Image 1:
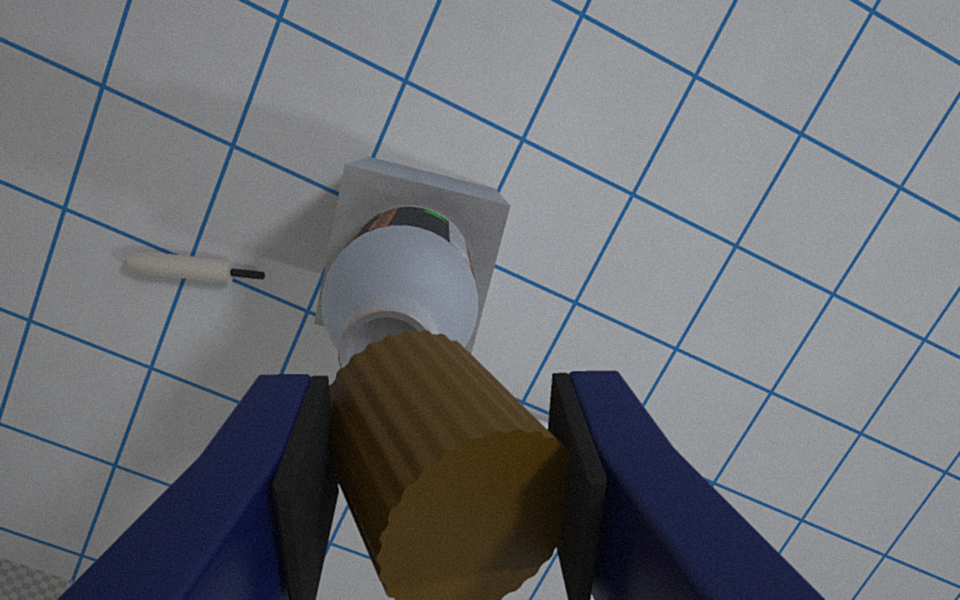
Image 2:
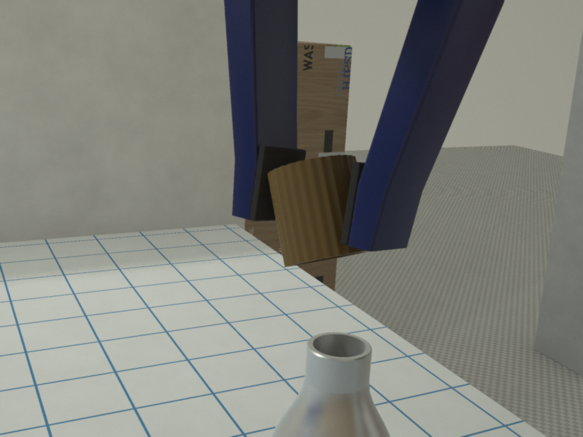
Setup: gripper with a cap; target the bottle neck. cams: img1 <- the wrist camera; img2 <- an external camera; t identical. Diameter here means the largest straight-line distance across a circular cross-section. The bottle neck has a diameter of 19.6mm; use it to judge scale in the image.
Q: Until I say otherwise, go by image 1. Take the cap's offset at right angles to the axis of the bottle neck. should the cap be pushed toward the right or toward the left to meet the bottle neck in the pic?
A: toward the left

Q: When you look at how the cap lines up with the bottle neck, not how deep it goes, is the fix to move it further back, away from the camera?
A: Yes

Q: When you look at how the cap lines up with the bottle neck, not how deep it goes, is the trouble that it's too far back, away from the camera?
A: No

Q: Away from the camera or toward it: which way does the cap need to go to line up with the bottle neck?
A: away

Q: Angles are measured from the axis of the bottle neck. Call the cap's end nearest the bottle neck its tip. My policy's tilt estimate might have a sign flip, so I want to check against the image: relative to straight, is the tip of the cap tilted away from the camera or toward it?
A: The tip is tilted toward the camera.

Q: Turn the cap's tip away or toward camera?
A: away

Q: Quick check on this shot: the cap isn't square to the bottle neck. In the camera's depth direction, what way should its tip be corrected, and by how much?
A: Away from the camera, 3°

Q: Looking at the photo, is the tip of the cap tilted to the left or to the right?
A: To the left.
